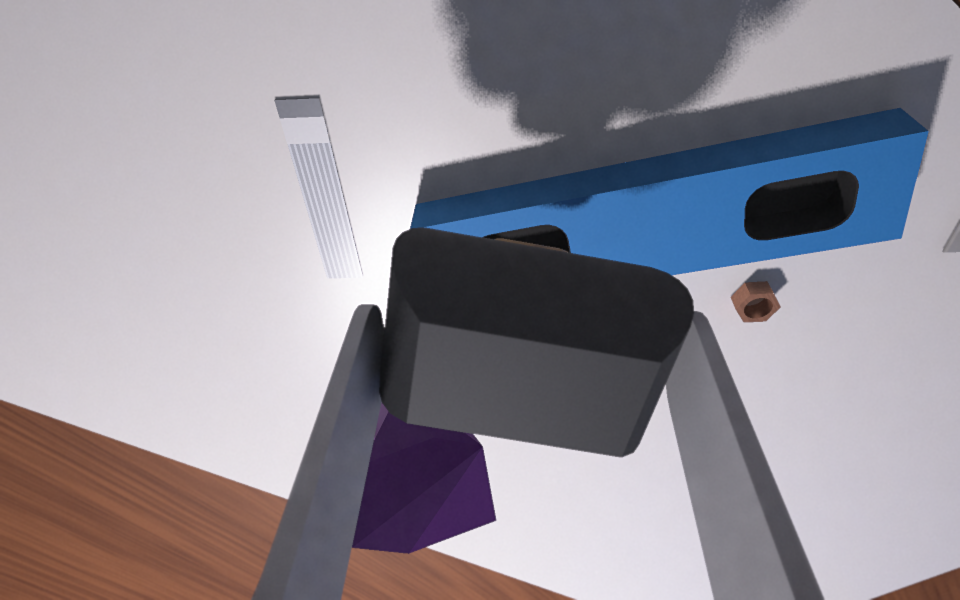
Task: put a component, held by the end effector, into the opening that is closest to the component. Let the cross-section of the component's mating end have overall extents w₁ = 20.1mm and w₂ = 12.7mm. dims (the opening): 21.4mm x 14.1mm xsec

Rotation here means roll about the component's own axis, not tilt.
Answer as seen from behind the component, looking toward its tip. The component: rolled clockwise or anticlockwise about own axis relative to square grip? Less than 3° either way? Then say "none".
Clockwise
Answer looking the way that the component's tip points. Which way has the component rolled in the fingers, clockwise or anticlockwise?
Clockwise
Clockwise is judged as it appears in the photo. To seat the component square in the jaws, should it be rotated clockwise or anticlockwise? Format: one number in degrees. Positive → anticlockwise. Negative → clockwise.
9.6
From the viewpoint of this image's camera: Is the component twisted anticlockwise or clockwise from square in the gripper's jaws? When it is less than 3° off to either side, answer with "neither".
Clockwise
